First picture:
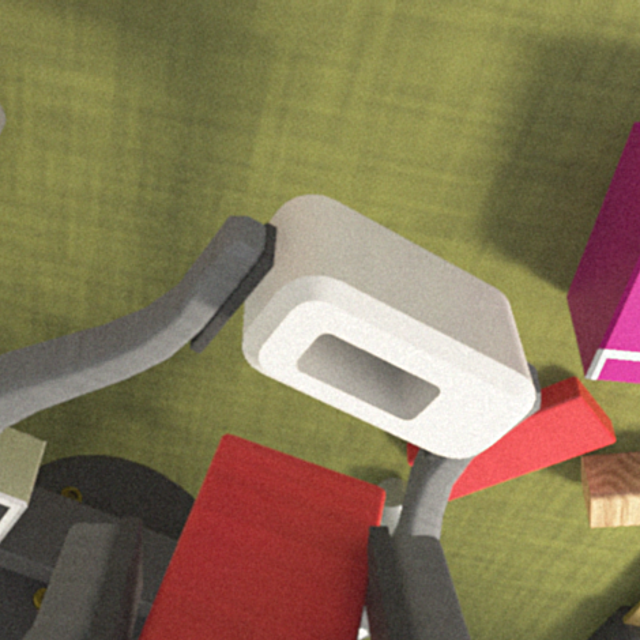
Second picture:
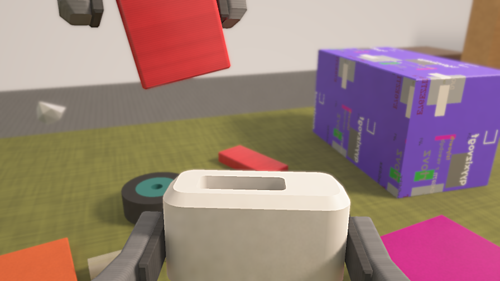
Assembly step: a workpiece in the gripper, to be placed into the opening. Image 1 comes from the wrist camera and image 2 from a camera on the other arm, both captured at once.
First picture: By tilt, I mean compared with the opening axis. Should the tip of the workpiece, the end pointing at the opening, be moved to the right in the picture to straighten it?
No
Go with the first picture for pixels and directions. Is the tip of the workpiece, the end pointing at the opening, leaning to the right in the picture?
Yes
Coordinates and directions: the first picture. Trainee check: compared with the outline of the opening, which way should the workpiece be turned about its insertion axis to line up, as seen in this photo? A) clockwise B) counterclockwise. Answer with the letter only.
A
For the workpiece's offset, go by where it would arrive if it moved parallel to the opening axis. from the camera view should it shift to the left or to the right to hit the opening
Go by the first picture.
to the right
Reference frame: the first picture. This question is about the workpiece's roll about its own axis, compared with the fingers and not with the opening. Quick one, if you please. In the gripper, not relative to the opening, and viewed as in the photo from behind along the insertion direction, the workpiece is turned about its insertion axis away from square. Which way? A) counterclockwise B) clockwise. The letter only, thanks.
B
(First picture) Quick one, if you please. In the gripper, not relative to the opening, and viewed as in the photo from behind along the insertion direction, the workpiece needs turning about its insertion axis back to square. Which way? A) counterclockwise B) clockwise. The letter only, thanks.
A
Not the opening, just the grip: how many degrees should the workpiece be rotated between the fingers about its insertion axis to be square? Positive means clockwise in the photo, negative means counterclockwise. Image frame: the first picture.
-12°
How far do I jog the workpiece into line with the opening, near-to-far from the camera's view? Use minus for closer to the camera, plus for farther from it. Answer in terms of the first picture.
+8.0 mm
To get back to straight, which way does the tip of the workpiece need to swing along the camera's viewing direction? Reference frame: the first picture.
Toward the camera
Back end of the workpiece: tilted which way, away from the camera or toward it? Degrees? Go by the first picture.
Toward the camera, 6°
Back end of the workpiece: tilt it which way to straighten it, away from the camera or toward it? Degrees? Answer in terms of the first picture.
Away from the camera, 6°
